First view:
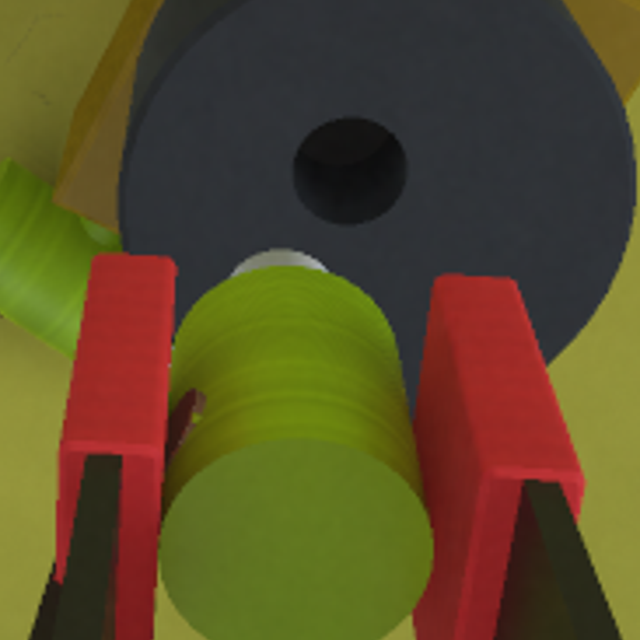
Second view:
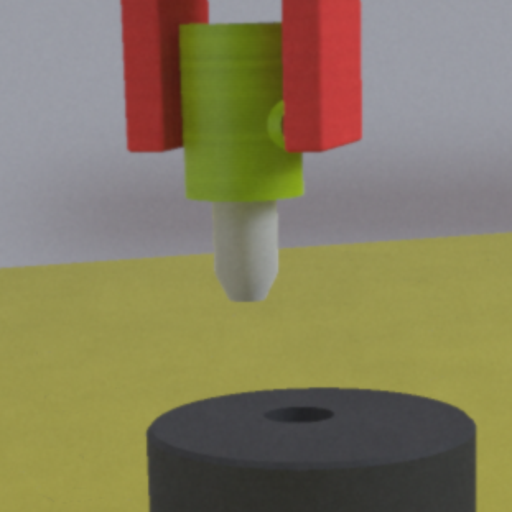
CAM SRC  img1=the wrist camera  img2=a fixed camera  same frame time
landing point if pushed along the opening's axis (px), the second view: (250, 417)
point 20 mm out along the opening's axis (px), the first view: (363, 252)
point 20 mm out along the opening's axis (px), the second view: (296, 297)
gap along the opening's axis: 20 mm
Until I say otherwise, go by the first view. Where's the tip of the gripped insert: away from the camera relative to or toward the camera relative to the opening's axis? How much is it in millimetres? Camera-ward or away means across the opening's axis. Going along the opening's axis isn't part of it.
away, 2 mm
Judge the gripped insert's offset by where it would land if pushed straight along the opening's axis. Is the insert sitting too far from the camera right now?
Yes
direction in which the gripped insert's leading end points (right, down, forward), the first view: [0.02, -0.48, 0.88]
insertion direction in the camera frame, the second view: [0.03, 0.97, 0.24]
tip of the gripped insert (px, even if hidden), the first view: (279, 281)
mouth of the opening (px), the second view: (299, 414)
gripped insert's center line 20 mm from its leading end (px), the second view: (243, 177)
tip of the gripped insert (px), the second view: (247, 298)
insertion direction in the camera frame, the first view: [0.02, -0.48, 0.88]
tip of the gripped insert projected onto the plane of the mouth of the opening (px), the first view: (274, 198)
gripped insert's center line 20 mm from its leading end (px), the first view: (285, 385)
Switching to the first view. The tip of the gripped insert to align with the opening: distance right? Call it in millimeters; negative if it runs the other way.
8
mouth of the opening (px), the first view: (349, 172)
